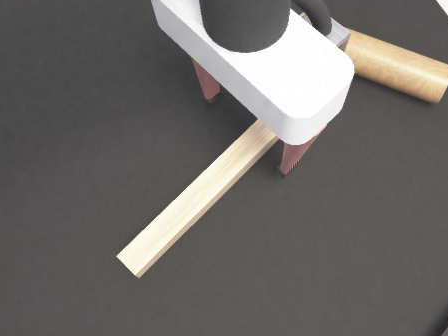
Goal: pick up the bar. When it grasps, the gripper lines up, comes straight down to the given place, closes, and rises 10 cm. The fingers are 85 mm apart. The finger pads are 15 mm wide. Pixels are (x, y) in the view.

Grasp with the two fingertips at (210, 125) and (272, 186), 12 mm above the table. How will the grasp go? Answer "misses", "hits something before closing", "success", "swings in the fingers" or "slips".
success
